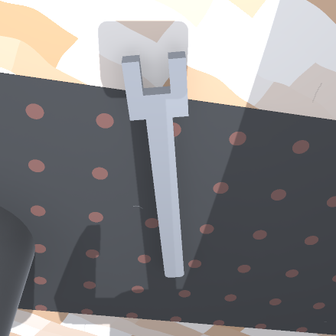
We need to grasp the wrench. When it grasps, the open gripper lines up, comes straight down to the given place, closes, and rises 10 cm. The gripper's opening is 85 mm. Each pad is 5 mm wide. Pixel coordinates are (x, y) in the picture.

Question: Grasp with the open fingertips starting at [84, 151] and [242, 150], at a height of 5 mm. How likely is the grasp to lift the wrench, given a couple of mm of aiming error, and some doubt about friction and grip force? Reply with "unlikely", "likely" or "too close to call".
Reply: likely
